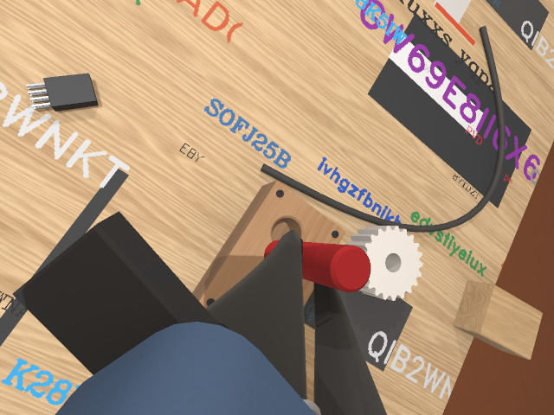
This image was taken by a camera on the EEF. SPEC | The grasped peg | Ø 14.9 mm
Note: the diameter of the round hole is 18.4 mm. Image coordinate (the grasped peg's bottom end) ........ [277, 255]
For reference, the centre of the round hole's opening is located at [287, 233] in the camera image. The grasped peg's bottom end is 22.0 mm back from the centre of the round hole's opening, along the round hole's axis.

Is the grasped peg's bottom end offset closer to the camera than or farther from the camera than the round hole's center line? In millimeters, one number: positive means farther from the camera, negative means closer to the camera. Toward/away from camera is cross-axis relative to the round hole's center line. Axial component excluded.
-13.1
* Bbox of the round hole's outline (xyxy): [272, 217, 302, 250]
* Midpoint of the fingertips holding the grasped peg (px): [308, 258]
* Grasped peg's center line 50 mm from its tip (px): [326, 264]
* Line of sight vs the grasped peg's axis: 21°
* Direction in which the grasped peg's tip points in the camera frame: [-0.35, 0.06, 0.94]
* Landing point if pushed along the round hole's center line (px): [263, 252]
